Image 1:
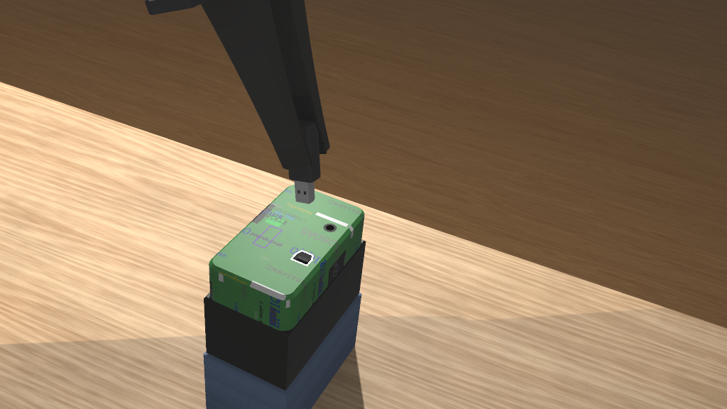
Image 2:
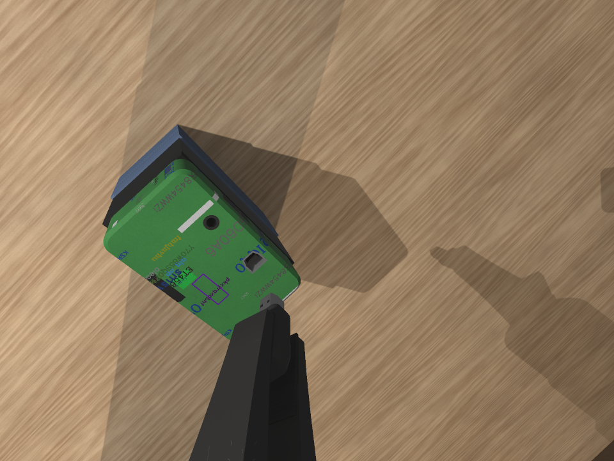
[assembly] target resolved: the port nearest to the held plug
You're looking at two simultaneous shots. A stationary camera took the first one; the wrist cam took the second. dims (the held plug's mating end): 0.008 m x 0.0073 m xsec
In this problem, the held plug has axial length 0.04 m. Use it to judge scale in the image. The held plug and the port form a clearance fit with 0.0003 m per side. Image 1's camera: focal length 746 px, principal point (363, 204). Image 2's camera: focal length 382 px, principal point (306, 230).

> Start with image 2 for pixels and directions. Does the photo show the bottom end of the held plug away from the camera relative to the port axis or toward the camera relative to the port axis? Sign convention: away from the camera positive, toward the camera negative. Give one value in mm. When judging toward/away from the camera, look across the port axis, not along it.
0.1
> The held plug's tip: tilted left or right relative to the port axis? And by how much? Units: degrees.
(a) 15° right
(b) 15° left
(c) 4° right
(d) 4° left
a
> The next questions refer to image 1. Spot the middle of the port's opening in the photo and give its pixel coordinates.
(303, 257)
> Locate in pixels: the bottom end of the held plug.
(306, 200)
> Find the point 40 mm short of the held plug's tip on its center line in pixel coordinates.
(301, 123)
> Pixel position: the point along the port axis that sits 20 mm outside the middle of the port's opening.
(305, 228)
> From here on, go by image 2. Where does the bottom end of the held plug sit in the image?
(271, 301)
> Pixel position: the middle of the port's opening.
(253, 261)
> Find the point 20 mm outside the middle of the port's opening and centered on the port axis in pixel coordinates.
(262, 280)
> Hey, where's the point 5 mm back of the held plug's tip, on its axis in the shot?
(270, 308)
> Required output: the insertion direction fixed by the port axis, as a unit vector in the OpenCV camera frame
[-0.32, -0.37, 0.87]
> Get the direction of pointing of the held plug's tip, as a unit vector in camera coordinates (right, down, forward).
[-0.05, -0.39, 0.92]
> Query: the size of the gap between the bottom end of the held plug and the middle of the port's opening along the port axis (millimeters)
38.2 mm
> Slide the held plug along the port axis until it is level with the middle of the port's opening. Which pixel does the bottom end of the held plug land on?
(253, 261)
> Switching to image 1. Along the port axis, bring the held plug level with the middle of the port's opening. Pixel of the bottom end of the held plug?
(302, 257)
